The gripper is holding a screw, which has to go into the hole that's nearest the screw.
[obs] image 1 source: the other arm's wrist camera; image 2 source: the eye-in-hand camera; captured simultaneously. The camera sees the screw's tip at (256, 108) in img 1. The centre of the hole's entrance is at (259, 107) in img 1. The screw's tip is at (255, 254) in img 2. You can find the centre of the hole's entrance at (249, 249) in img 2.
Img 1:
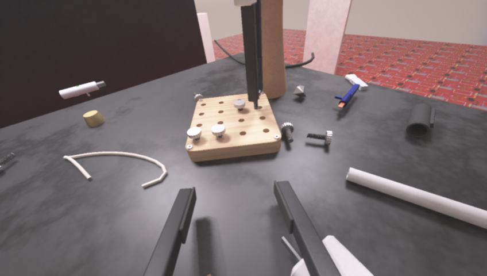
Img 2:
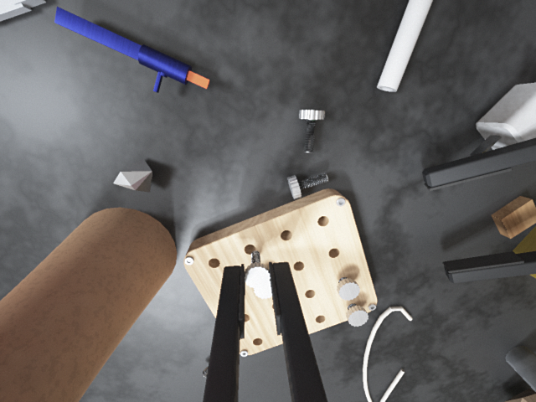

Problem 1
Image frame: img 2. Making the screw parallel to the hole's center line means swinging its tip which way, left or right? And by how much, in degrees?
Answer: right, 1°
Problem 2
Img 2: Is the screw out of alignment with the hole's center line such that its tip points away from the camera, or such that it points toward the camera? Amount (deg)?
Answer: toward, 2°
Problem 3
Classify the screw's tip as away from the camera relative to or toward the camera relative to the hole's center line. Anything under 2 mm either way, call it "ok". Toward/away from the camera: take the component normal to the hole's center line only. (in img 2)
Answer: away
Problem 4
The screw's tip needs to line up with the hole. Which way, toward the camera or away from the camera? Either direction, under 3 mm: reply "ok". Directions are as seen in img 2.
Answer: toward
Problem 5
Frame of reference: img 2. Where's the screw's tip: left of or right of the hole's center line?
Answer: right
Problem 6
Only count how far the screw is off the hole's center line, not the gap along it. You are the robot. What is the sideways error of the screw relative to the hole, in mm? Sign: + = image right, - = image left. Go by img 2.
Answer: +3 mm
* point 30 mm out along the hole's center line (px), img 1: (258, 85)
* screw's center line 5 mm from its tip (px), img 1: (255, 104)
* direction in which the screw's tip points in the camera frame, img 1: [0.12, 0.76, 0.63]
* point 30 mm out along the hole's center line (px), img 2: (250, 279)
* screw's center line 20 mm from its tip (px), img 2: (257, 274)
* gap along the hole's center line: 0.000 m
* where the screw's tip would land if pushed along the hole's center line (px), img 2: (255, 254)
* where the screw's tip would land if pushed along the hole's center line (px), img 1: (256, 108)
